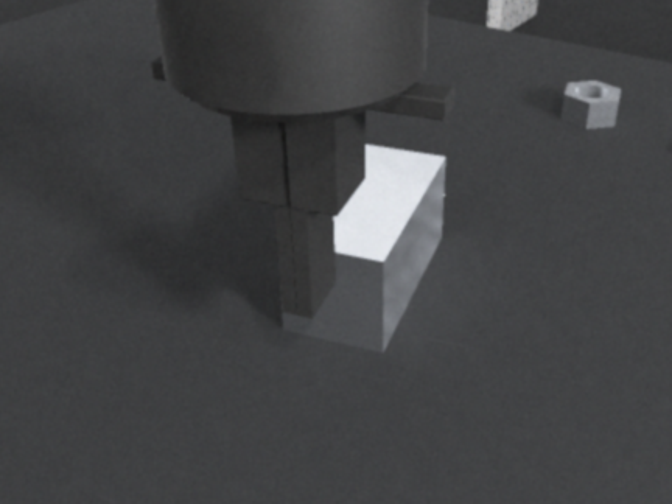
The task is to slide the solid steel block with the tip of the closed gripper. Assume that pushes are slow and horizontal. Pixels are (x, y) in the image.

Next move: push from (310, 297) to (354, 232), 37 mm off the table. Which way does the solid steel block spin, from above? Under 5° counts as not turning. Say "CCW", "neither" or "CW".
neither
